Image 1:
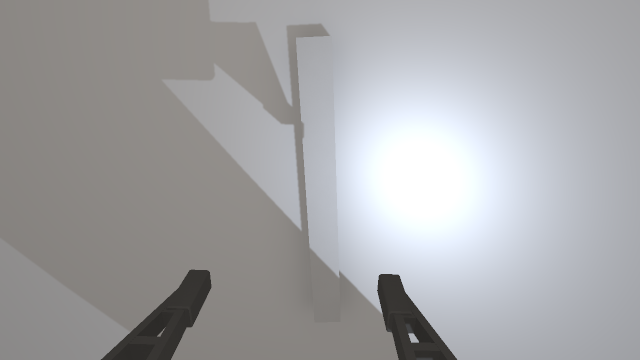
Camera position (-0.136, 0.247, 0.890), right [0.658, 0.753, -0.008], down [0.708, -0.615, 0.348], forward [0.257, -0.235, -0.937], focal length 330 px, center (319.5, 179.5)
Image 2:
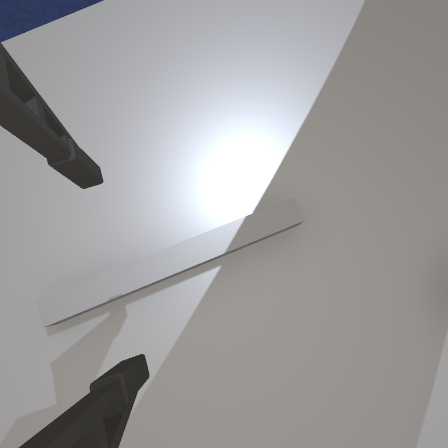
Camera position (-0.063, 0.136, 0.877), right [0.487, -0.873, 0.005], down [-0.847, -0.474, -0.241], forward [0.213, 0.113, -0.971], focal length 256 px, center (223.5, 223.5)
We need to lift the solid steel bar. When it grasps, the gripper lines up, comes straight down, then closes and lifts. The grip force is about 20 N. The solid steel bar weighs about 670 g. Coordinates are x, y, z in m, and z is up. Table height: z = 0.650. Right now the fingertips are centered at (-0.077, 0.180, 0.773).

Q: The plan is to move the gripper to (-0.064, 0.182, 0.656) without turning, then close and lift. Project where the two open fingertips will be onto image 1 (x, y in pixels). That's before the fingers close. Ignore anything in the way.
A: (274, 192) and (367, 194)

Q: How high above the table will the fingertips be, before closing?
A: 0.006 m

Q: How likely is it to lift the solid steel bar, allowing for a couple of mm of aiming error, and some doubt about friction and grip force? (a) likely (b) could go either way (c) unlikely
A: a

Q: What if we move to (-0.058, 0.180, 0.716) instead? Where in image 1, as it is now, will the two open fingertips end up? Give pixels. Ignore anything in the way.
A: (264, 239) and (382, 241)

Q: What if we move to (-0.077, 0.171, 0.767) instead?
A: (202, 280) and (360, 284)

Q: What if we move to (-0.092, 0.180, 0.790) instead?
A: (165, 281) and (359, 286)
